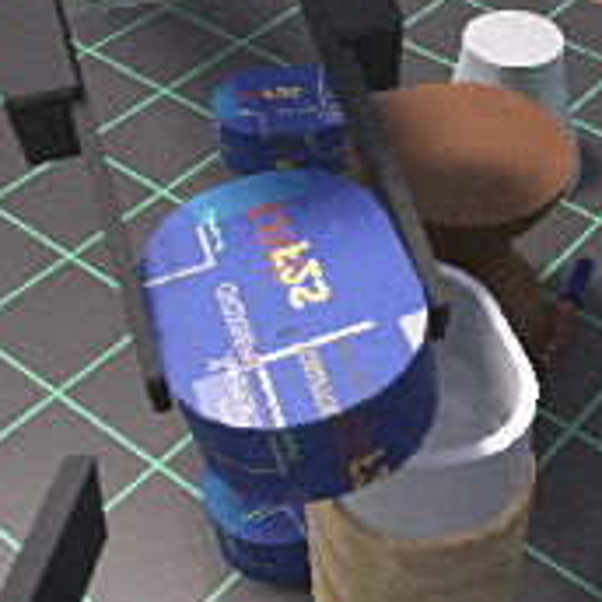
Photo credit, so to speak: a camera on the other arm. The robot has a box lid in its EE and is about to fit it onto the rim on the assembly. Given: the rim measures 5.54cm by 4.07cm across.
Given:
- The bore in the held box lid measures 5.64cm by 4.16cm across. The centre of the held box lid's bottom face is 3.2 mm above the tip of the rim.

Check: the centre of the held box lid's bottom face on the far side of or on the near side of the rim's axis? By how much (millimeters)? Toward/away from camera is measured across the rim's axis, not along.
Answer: 6 mm to the near side
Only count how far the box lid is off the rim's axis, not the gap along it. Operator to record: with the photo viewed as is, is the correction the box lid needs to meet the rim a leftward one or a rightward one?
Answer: Rightward
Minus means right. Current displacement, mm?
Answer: 22 mm
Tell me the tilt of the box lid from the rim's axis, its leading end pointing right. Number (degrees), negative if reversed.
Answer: 7.4
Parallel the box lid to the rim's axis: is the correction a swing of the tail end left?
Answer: No
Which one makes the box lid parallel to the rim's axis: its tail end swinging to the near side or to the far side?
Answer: Far side
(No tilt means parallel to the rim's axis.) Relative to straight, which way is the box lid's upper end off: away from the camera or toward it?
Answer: Its upper end is off toward the camera.
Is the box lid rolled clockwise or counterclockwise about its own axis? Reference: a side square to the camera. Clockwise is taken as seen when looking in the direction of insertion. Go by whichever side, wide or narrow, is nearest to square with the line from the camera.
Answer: Counterclockwise
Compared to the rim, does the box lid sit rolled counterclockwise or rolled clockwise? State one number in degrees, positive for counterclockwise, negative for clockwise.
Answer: 0.0
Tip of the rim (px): [416, 355]
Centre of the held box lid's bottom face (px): [302, 370]
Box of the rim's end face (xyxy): [300, 258, 536, 468]
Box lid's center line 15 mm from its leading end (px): [287, 317]
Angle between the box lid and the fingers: 76.0°
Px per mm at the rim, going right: 5.1
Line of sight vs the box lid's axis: 40.7°
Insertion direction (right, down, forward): [-0.03, 0.61, 0.79]
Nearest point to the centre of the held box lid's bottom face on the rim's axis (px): [416, 343]
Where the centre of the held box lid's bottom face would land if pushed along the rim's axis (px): [303, 381]
